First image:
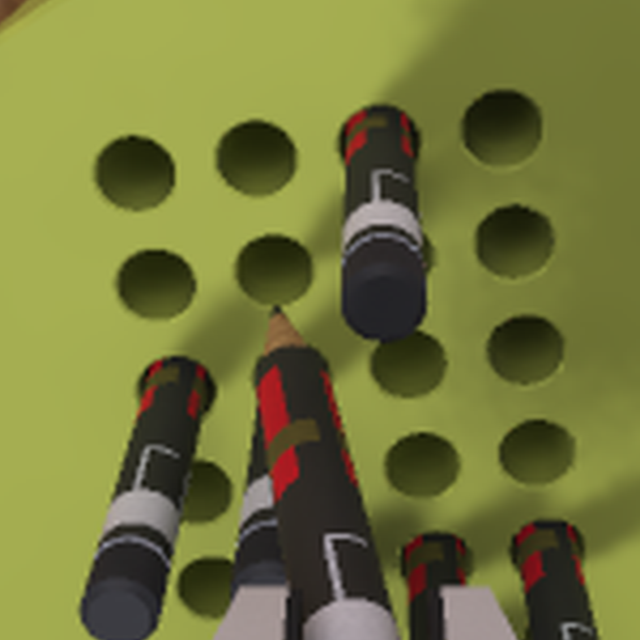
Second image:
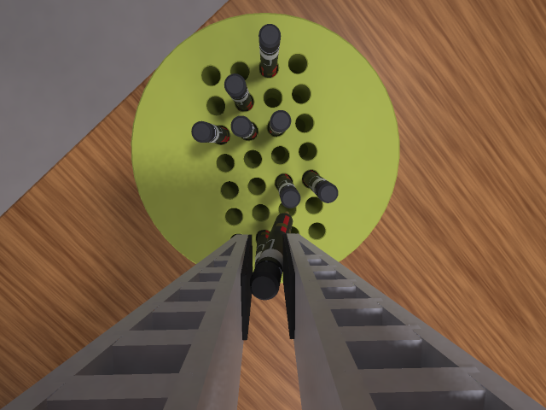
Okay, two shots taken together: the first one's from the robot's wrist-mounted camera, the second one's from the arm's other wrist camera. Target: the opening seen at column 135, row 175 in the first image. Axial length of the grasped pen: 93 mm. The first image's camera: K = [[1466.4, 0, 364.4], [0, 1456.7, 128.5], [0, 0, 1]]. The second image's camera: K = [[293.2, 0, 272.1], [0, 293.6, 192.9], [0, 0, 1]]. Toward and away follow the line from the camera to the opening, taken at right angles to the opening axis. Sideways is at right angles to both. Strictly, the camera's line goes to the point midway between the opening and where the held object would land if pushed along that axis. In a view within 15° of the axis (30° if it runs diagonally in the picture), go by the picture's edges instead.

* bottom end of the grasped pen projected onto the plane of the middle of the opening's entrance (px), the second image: [286, 207]
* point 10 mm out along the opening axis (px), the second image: [319, 236]
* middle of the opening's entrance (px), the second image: [316, 231]
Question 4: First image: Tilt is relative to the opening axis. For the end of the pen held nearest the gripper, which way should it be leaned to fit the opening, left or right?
left
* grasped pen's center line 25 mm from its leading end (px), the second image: [283, 223]
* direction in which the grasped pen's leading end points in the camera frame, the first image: [-0.15, -0.30, 0.94]
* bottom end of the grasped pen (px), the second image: [287, 211]
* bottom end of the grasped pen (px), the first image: [276, 307]
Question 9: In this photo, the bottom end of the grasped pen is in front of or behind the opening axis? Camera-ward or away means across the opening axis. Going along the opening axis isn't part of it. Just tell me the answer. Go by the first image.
behind
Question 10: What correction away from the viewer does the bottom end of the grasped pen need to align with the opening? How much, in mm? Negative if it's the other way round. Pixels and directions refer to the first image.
-10
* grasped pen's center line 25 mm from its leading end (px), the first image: [294, 392]
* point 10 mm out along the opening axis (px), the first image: [124, 200]
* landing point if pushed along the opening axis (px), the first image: [280, 277]
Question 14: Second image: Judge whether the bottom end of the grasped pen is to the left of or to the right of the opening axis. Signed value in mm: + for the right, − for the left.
-12
